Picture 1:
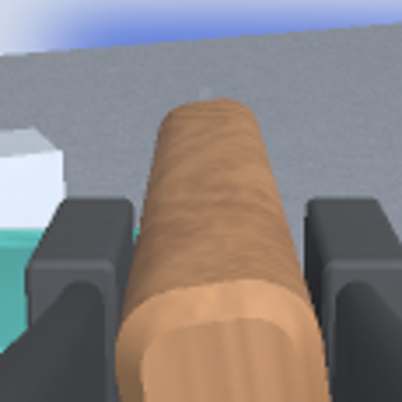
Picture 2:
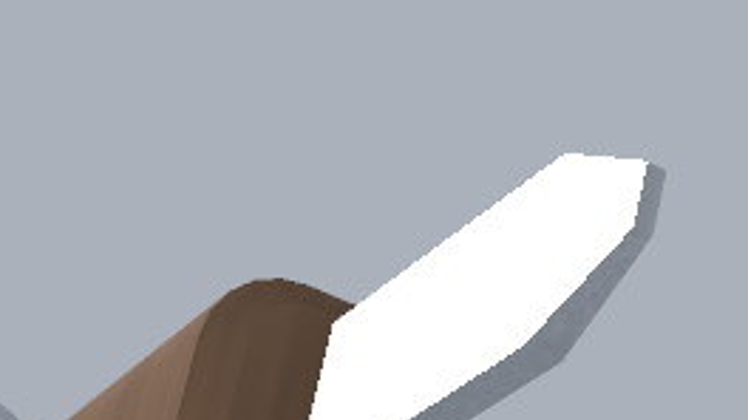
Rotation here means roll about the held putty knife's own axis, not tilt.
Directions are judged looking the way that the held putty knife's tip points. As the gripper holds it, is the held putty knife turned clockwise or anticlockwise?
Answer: anticlockwise
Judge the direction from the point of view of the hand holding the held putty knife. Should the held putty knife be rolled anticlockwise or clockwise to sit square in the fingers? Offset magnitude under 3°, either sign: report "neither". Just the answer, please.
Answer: clockwise
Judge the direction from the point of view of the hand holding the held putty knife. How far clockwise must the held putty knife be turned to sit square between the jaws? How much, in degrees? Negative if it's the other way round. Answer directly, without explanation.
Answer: 8
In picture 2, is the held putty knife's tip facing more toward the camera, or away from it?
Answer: toward
